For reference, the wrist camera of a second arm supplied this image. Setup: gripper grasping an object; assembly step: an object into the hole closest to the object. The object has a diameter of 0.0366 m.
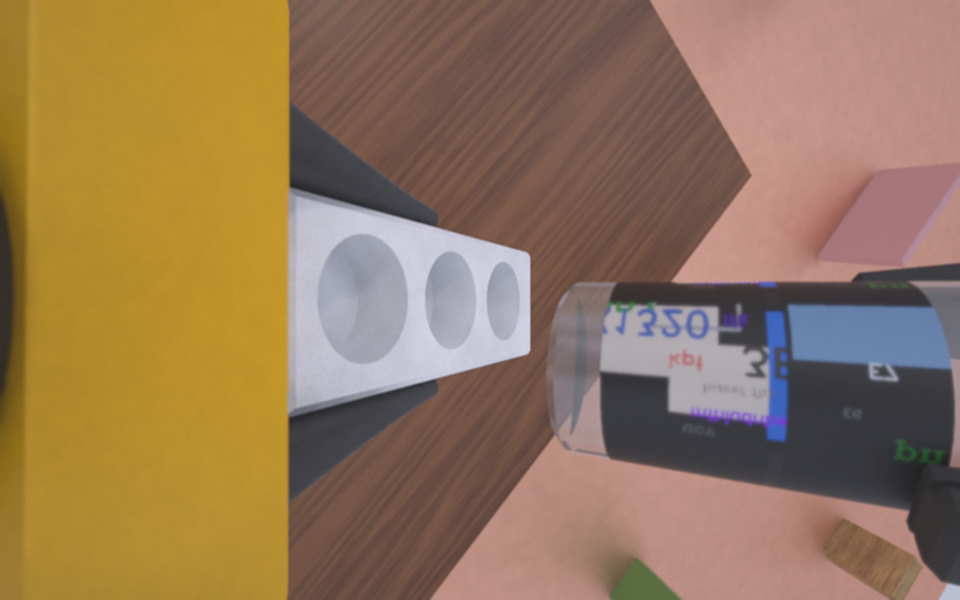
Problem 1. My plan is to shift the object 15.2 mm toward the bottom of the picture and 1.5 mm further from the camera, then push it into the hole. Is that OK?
Not yet. That move goes the wrong way. Shift the object 15.2 mm toward the top of the picture and 1.5 mm further from the camera. Then slide it straight in.
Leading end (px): (569, 364)
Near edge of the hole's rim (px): (317, 293)
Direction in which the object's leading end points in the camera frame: [-0.89, -0.01, 0.45]
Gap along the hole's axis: 60.4 mm
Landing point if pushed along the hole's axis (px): (362, 351)
